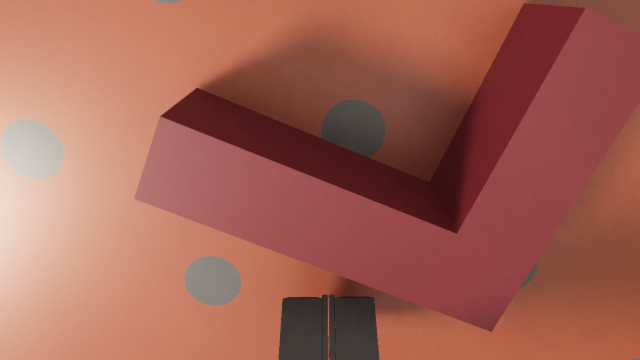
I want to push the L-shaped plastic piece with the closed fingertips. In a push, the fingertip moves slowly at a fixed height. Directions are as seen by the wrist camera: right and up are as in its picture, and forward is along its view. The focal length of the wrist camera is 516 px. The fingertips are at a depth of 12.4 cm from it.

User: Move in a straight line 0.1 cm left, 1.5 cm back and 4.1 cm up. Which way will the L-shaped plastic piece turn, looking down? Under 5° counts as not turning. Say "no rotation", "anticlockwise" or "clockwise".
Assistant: clockwise

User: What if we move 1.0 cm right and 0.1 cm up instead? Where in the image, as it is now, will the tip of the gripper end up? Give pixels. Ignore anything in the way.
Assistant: [368, 318]
